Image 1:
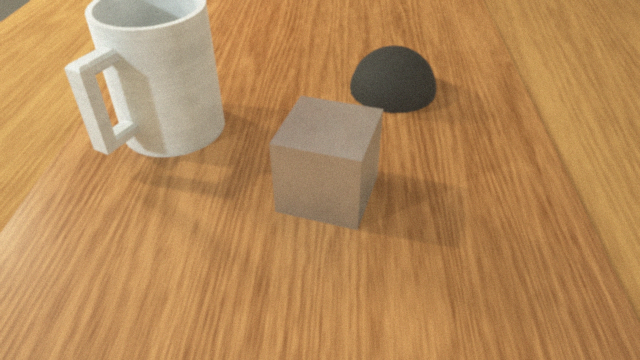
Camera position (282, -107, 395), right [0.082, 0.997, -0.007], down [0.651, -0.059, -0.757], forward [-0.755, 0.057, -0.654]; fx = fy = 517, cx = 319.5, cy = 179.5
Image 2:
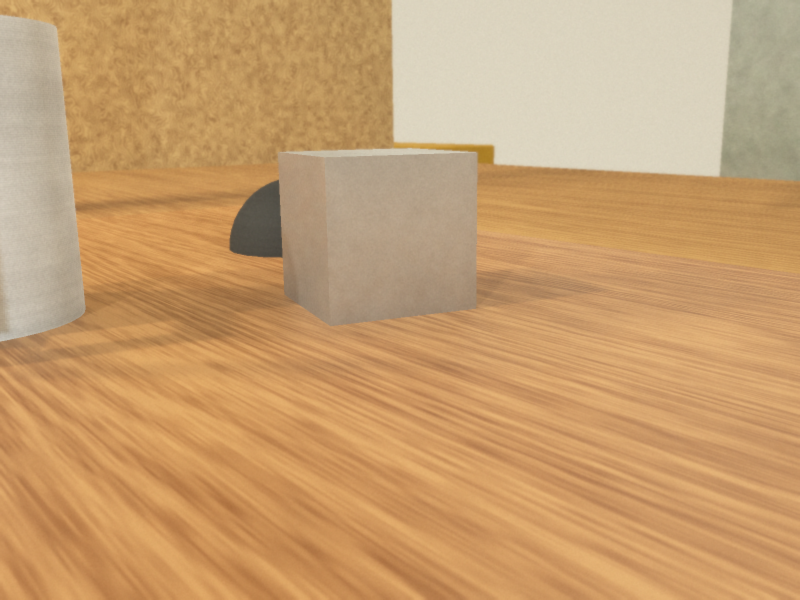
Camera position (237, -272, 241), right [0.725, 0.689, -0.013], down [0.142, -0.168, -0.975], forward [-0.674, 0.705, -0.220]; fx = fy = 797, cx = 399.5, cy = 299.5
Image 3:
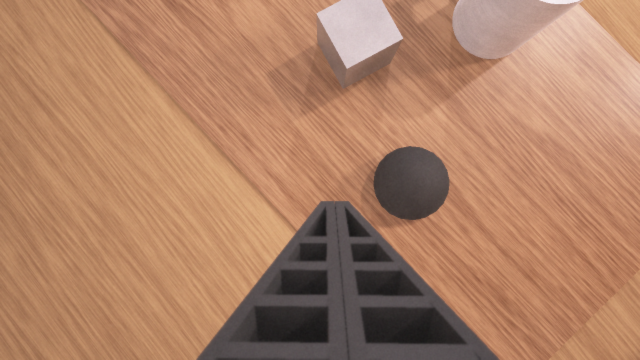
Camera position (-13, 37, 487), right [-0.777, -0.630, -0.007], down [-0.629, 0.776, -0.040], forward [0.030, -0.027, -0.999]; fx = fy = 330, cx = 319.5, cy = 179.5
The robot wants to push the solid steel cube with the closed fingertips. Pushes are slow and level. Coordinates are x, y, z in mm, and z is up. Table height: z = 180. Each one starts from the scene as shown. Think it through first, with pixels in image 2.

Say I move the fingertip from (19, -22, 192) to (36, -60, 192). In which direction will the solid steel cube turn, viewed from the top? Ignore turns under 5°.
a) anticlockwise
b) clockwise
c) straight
Center of mass: (374, 228)
Path: (435, 238) to (401, 254)
The line of the push goes through the center of mass.
That leaves almost no lever to turn it.
Answer: c

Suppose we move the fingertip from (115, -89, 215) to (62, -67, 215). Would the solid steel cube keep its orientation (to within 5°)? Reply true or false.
Center of mass: (374, 228)
Path: (539, 213) to (443, 196)
Looking along the push, its line passes 22 mm right of the center of mass.
Pushing on the right turns it counterclockwise.
Answer: false

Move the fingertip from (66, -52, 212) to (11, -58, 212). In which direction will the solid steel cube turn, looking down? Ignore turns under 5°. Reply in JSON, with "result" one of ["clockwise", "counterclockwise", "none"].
Center of mass: (374, 228)
Path: (478, 202) to (357, 195)
Looking along the push, its line passes 30 mm right of the center of mass.
Pushing on the right turns it counterclockwise.
Answer: {"result": "counterclockwise"}

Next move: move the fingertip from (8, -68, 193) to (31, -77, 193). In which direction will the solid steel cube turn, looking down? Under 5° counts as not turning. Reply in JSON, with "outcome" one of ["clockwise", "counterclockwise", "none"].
Center of mass: (374, 228)
Path: (336, 247) to (358, 256)
Looking along the push, its line passes 1 mm left of the center of mass.
That leaves almost no lever to turn it.
Answer: {"outcome": "none"}
